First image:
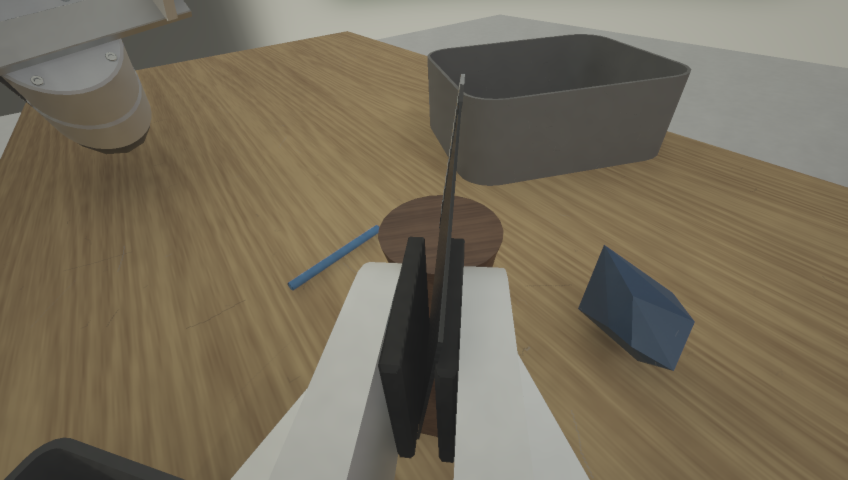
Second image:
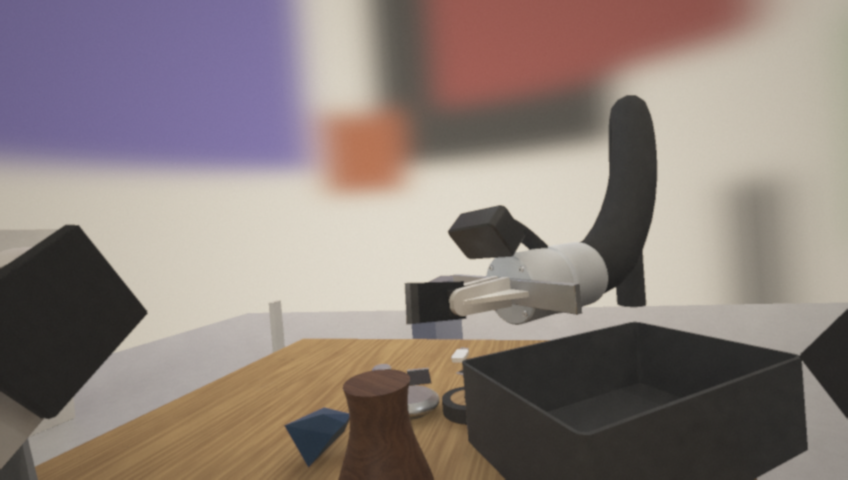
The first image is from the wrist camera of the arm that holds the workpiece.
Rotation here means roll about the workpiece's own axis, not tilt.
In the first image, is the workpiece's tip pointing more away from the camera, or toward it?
Away
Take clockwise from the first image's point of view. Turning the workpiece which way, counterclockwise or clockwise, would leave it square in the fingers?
Counterclockwise
